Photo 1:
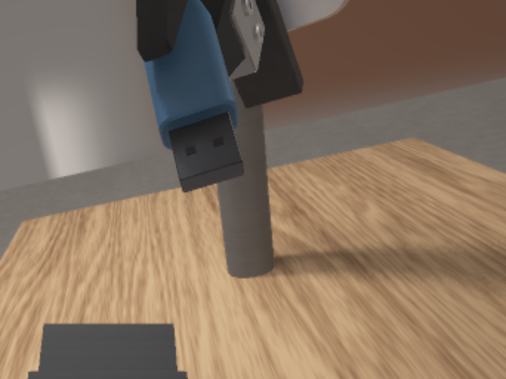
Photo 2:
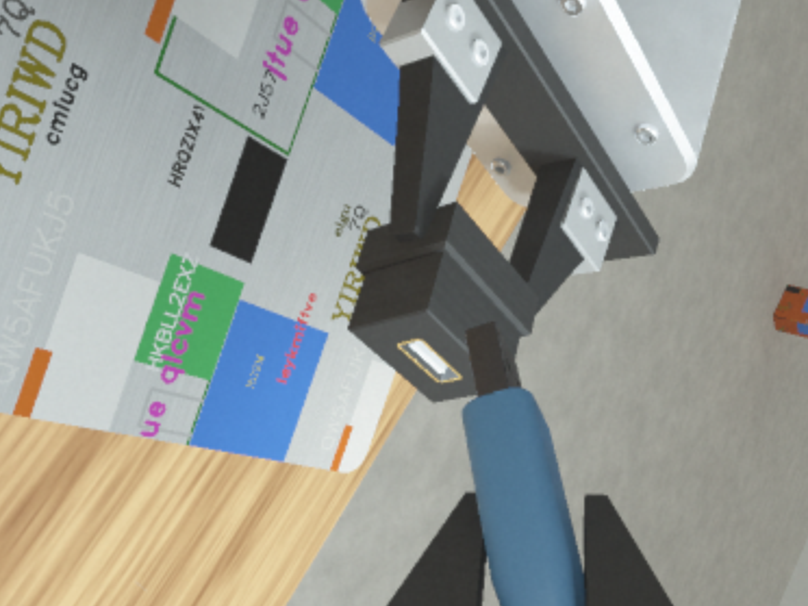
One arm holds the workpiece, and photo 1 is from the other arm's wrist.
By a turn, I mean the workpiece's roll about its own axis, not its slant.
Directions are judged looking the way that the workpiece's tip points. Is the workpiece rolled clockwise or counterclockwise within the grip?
Counterclockwise
